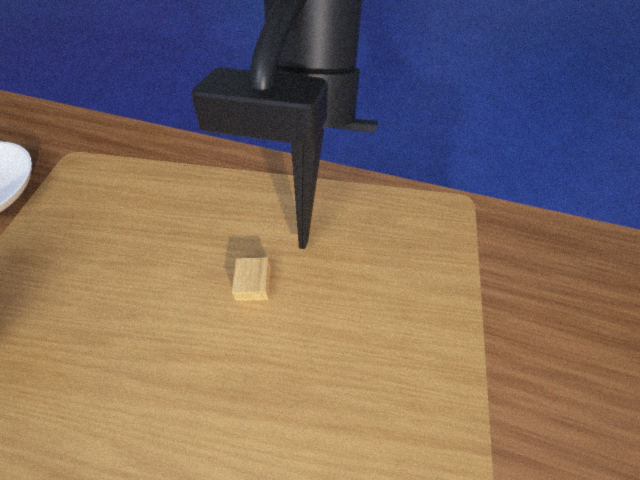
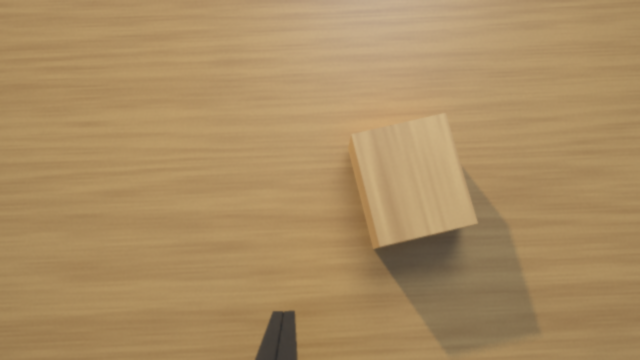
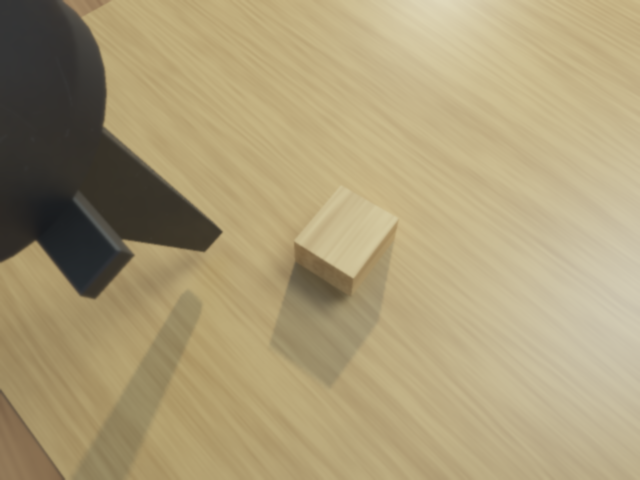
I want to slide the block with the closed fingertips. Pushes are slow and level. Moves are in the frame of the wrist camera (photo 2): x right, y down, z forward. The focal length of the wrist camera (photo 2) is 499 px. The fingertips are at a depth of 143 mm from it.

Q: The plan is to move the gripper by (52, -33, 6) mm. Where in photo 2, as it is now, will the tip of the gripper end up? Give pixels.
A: (460, 210)

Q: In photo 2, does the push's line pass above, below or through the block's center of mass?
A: Below it

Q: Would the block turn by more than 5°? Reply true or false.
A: true
